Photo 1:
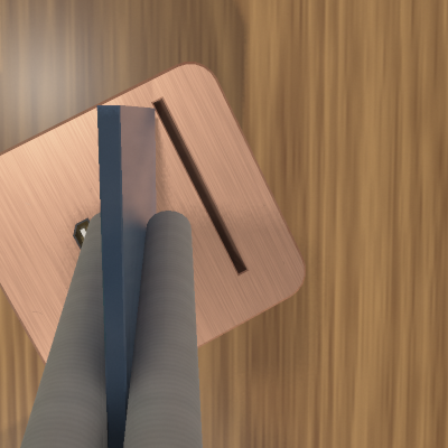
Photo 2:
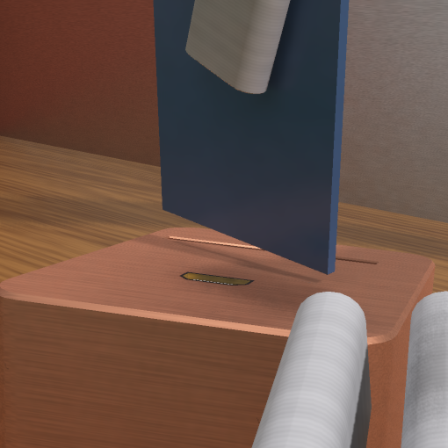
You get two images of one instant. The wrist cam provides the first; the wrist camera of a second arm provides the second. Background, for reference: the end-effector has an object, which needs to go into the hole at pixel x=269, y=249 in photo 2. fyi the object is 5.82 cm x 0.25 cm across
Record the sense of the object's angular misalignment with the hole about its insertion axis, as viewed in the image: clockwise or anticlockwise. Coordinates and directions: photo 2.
clockwise
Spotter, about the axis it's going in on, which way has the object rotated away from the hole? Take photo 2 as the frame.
Clockwise
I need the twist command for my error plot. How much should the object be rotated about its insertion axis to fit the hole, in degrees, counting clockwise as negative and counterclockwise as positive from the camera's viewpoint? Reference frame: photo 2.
26°
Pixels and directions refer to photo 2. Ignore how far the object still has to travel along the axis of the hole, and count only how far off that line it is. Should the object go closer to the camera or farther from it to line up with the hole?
Farther
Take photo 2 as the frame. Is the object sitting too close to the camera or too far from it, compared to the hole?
Too close
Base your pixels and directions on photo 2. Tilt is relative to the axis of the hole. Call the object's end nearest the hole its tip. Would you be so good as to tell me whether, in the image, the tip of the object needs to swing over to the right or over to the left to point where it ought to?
It needs to swing 2° over to the left.
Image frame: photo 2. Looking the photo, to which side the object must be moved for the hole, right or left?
Right
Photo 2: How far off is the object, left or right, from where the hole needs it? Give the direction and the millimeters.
7.2 mm left
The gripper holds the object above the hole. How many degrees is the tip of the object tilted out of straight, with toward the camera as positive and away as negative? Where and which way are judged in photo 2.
-11°
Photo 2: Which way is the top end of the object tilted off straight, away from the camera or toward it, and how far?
Toward the camera, 11 degrees
